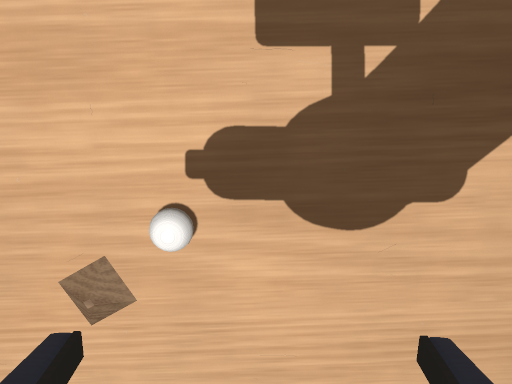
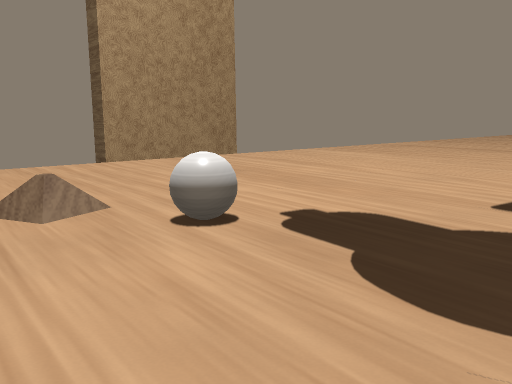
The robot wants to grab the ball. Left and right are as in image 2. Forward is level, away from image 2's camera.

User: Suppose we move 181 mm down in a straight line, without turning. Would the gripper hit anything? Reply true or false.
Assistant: false
